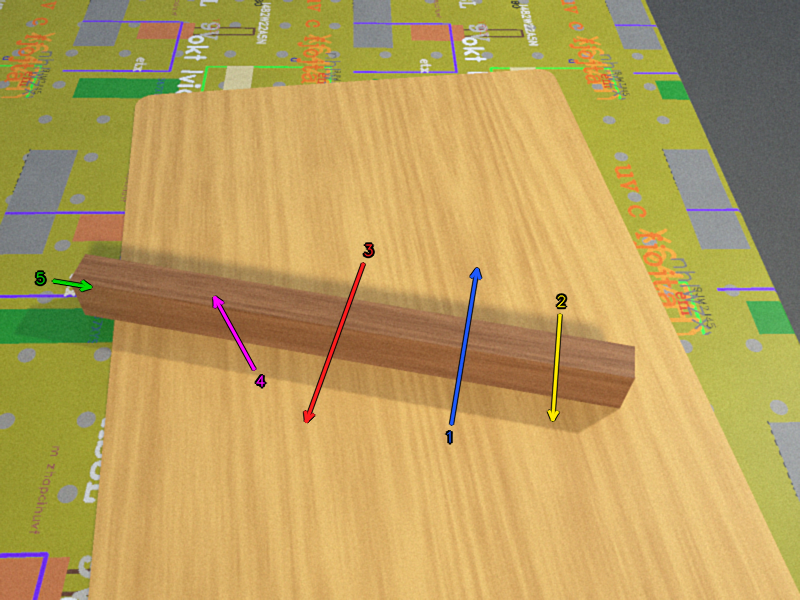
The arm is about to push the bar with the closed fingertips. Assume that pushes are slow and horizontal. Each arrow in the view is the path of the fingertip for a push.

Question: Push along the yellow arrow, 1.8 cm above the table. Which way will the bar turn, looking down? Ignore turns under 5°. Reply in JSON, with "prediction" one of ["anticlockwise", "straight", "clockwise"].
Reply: {"prediction": "clockwise"}

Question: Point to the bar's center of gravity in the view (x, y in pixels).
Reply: (347, 329)
